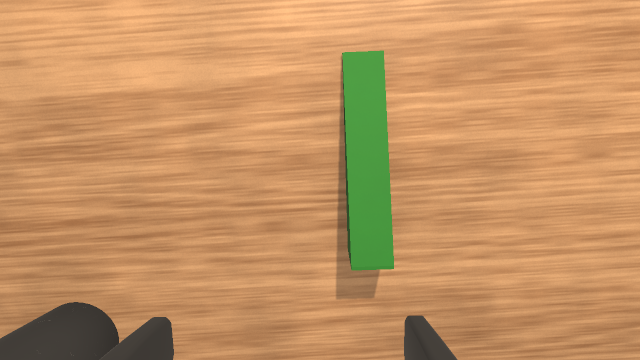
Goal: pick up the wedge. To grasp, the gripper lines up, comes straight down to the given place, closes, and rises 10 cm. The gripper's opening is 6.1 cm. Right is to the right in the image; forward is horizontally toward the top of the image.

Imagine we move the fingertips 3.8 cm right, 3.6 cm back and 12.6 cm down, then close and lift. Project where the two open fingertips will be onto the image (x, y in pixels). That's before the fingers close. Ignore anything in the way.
(320, 269) and (423, 268)

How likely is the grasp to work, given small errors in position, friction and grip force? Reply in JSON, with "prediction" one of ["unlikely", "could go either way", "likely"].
{"prediction": "could go either way"}

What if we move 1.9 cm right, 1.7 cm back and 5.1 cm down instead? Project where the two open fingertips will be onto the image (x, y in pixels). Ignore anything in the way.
(271, 300) and (423, 299)
